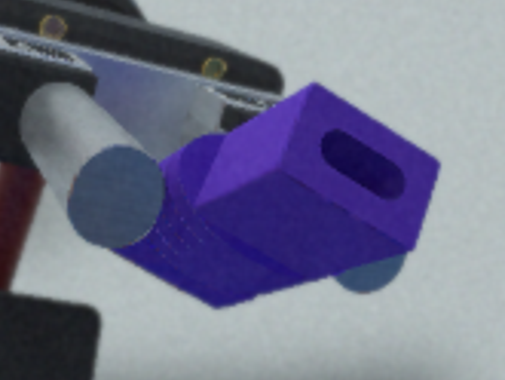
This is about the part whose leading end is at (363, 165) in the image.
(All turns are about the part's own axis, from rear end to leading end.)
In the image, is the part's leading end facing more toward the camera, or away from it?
Toward
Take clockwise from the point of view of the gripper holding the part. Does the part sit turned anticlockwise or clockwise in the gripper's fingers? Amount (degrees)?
Anticlockwise, 19°
